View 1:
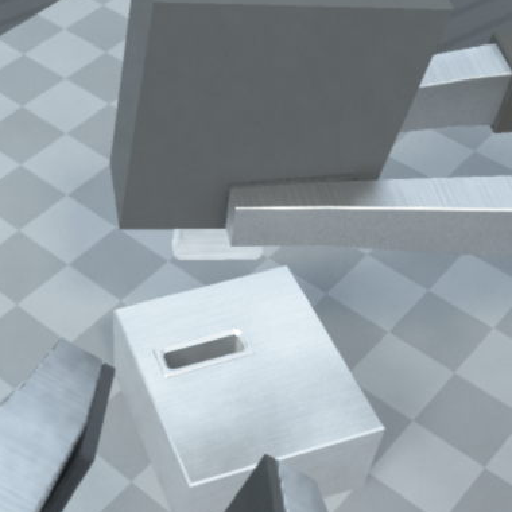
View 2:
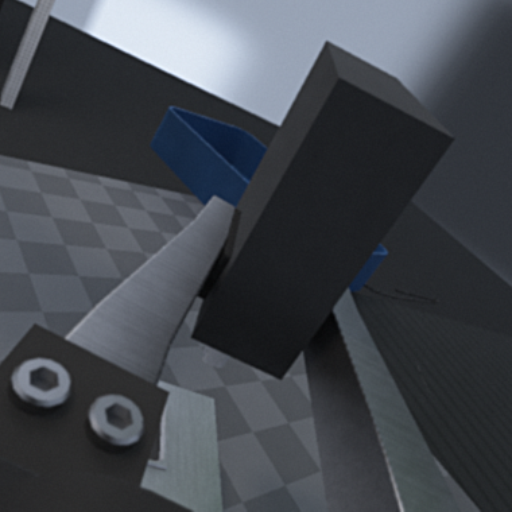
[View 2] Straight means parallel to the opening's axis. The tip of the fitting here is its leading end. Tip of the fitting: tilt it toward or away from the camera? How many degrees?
Toward, 6°

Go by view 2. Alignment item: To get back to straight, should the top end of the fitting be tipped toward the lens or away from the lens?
The top end should be tipped 6° away from the lens.

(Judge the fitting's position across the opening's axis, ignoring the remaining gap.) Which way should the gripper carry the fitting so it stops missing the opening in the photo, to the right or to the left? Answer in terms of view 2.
It should carry it to the left.

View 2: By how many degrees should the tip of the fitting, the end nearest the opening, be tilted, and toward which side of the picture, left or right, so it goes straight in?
2° to the left

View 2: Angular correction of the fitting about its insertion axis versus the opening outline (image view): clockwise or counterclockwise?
counterclockwise

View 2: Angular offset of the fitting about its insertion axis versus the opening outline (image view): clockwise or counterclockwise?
clockwise

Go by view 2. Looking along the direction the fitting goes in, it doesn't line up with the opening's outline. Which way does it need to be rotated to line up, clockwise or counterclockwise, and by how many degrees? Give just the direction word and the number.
counterclockwise 12
